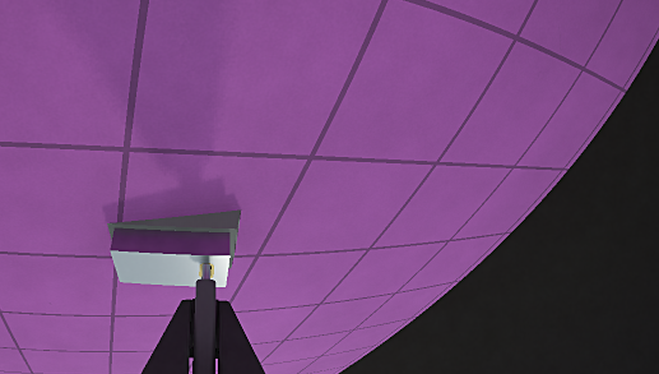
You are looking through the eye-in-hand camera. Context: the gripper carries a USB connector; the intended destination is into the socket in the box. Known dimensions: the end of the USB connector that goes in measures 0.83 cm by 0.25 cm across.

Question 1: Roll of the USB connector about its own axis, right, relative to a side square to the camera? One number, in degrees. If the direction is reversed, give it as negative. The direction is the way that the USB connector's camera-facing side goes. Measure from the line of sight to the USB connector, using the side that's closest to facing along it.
1
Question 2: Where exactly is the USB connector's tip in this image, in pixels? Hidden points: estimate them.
(206, 269)
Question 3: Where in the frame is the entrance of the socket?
(206, 271)
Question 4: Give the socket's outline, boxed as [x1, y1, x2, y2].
[202, 264, 211, 277]
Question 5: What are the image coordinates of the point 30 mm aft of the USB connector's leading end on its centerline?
(203, 363)
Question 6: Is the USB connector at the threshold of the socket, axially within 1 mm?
yes
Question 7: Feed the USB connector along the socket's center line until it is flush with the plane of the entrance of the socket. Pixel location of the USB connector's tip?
(206, 268)
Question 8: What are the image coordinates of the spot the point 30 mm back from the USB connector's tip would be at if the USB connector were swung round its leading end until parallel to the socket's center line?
(202, 364)
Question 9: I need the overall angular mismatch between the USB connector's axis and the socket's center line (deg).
2 degrees
